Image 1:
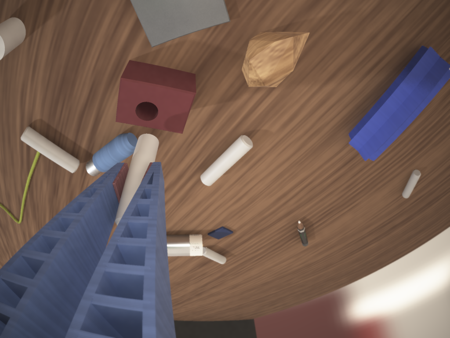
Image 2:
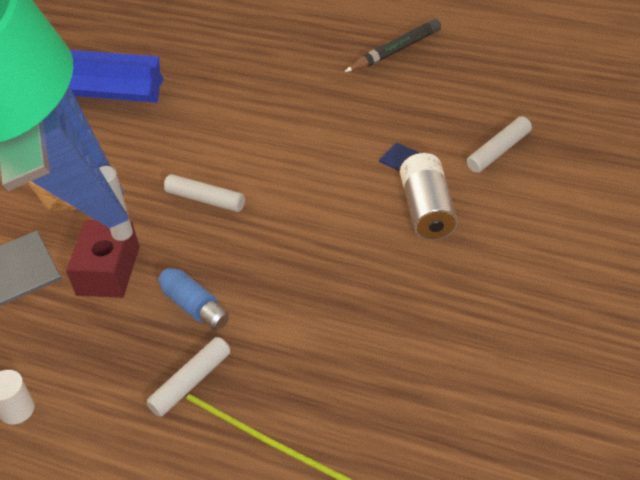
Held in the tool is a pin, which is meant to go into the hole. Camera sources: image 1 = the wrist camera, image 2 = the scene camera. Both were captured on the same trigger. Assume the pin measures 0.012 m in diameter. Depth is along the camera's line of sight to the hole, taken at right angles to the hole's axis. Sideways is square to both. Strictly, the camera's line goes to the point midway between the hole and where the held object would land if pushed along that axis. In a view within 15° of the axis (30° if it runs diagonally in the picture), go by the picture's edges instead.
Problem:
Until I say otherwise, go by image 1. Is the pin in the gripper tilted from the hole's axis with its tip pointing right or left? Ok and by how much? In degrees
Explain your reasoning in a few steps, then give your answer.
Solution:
Tip at (148, 140)
30 mm back along its center line: (137, 183)
If it were straight, that would be at (143, 182)
The difference has a component of 5.5 px left
At about 2.05 px/mm, that's 5.5 / 2.05 = 2.7 mm
Its rear end leans asin(2.7 / 30) = 5° that way, so its tip points right
So: Right, 5°
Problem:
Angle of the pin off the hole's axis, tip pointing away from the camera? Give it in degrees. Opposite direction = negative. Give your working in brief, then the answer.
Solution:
If it were straight, the pin would be seen about 42° from end-on
It's seen about 46° from end-on
Its rear end leans 46 - 42 = 4° farther from the camera, so its tip points closer to the camera
So: -4
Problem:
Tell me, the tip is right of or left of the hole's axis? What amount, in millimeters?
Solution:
Right, 4.2 mm
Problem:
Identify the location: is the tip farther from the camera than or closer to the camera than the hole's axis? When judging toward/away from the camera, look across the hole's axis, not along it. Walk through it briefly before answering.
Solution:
Image 1: tip at (148, 140), hole at (146, 111)
Image 2: tip at (122, 233), hole at (102, 248)
Let g be the gap along the axis, d the offset away from image 1's camera, and s the offset to the right in image 1
s ≈ 4.2 mm
In image 1 it looks 15.5 mm out along the axis: 0.58 g + 0.81 d - 0.02 s = 15.5
In image 2 it looks 4.5 mm out along the axis: 0.71 g - 0.33 d + 0.63 s = 4.5
Solving: g = 8.7 mm, d = 13.0 mm
So: Farther
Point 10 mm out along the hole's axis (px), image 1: (144, 122)
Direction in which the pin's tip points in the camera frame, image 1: [-0.01, -0.77, 0.64]
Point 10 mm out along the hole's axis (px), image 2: (98, 236)
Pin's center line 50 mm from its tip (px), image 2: (105, 176)
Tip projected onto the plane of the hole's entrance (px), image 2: (125, 243)
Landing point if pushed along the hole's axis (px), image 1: (150, 130)
